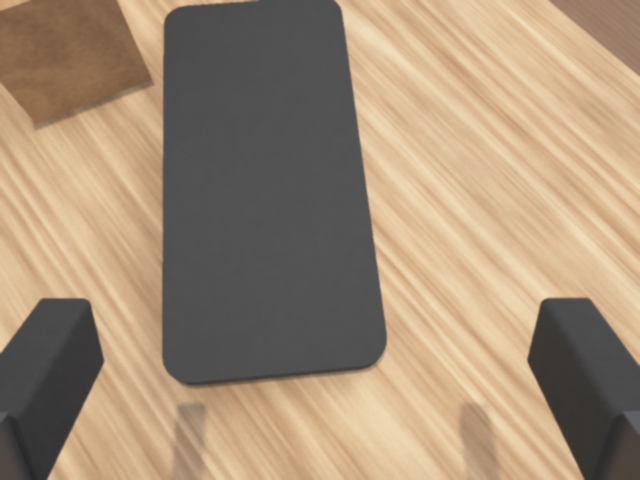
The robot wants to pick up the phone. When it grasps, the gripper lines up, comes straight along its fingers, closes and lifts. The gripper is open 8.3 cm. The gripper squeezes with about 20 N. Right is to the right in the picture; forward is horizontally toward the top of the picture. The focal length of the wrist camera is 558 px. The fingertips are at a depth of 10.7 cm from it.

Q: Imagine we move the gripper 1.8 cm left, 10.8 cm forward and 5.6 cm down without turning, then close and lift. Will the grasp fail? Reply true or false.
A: true

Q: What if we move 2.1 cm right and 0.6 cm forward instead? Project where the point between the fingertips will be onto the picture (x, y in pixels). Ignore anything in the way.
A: [425, 299]

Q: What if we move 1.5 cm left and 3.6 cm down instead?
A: [257, 360]

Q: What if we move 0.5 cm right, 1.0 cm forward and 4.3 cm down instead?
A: [333, 325]

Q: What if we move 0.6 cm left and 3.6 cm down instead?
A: [292, 359]

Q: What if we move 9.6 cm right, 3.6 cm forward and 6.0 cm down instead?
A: [619, 257]

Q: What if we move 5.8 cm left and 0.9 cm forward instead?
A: [19, 285]

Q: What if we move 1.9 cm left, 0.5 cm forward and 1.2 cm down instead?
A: [229, 317]
